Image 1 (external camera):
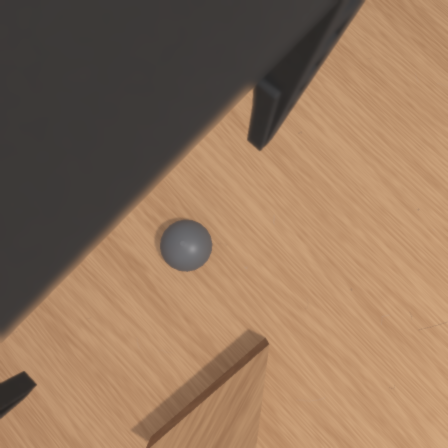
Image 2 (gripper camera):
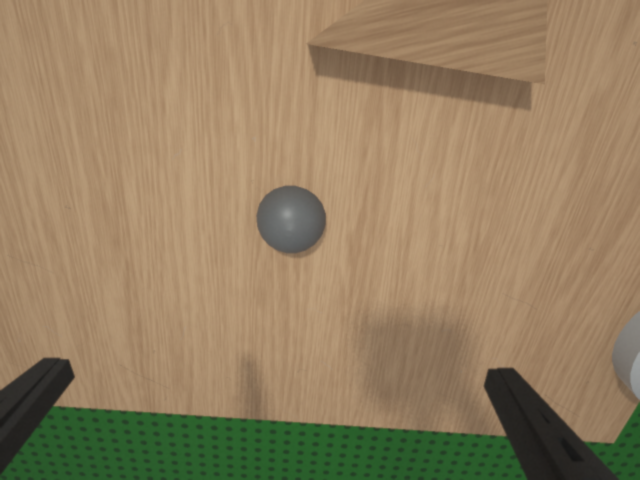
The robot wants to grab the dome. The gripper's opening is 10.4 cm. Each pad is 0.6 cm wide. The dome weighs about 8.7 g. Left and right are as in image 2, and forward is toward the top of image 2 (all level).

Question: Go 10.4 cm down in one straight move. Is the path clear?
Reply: Yes
